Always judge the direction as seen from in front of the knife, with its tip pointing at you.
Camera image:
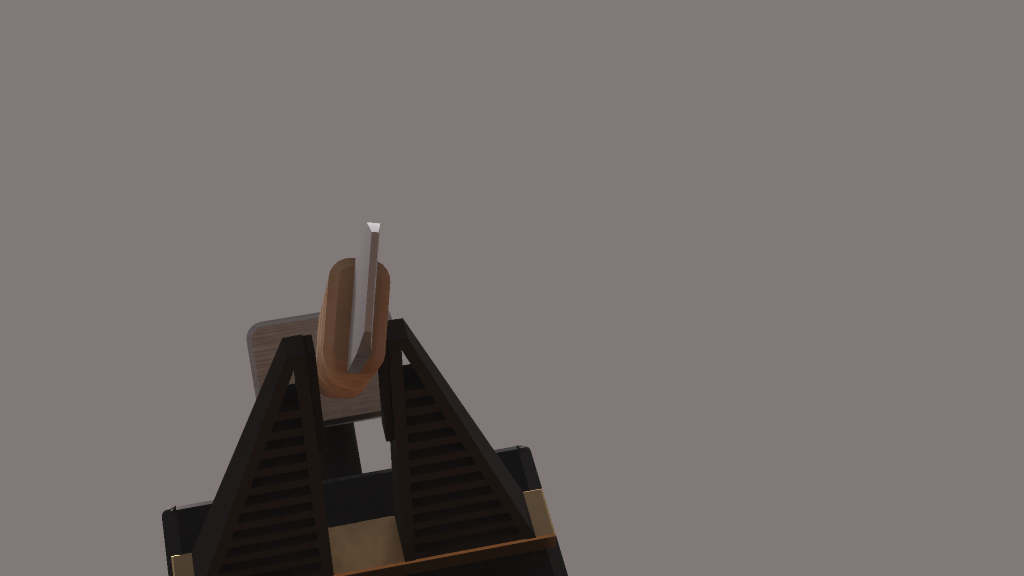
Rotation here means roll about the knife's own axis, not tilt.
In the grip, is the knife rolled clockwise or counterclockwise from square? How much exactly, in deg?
clockwise, 13.8 degrees

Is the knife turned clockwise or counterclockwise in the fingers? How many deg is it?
clockwise, 13.8 degrees
